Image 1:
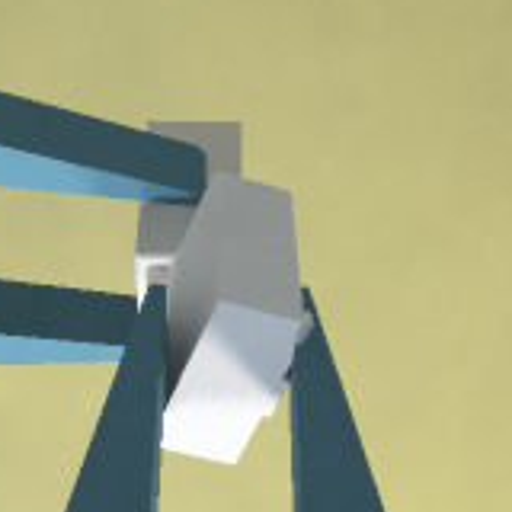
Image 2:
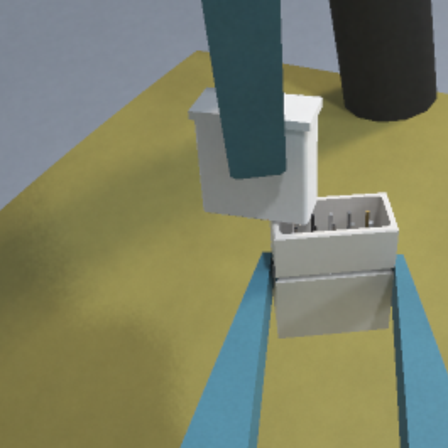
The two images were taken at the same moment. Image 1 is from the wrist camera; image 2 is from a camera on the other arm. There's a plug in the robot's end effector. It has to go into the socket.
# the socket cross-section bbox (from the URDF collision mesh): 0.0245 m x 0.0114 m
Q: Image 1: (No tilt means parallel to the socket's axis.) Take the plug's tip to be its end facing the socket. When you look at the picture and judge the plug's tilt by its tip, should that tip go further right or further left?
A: The tip should go further right.
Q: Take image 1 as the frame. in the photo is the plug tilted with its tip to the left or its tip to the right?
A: left
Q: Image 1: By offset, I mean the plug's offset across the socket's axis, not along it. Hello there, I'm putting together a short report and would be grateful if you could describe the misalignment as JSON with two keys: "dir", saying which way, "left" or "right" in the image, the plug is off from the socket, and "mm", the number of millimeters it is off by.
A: {"dir": "right", "mm": 4.2}
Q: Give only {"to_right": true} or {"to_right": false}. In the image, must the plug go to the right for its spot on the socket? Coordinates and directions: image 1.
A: {"to_right": false}
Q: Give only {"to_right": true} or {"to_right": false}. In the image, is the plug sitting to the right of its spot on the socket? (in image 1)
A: {"to_right": true}
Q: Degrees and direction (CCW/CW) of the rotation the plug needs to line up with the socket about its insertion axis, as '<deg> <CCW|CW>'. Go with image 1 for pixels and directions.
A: 19.8 CCW
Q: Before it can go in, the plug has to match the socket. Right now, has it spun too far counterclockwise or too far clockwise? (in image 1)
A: clockwise
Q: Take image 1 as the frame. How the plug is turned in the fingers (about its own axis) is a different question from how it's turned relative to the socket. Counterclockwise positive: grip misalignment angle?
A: -19.8°
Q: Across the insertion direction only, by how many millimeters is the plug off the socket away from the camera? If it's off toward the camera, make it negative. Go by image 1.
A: -15.8 mm
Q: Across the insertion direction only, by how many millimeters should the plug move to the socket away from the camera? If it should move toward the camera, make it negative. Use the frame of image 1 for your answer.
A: +15.8 mm
